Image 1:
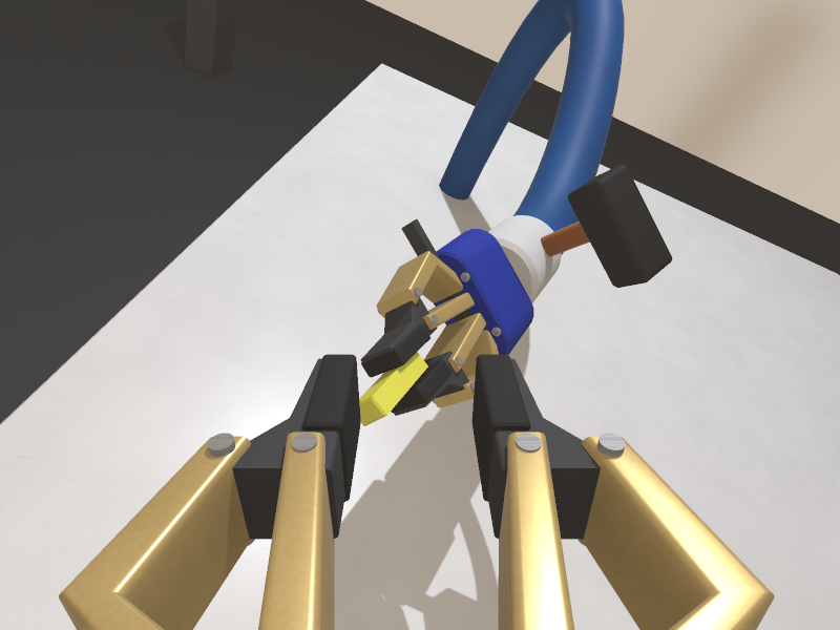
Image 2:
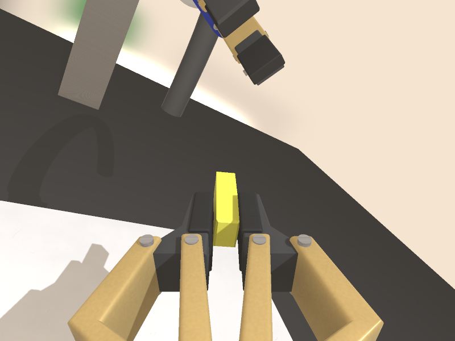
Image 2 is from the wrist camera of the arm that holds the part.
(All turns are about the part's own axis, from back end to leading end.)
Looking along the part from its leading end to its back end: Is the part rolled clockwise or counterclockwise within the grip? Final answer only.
counterclockwise
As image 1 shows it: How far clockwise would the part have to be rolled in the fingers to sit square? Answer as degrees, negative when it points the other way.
6.8
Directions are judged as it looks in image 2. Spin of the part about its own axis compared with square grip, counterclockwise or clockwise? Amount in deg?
clockwise, 6.8°
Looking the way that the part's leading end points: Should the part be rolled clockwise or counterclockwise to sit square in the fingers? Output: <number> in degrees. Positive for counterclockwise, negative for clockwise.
6.8
